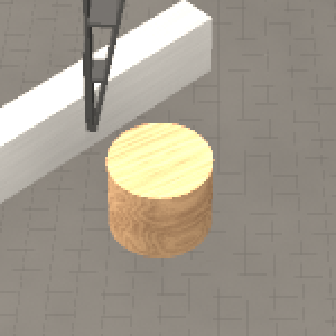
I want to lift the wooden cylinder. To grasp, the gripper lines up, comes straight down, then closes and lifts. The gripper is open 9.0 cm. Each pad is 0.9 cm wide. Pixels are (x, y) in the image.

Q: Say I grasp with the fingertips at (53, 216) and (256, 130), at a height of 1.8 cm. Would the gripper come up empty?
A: No.
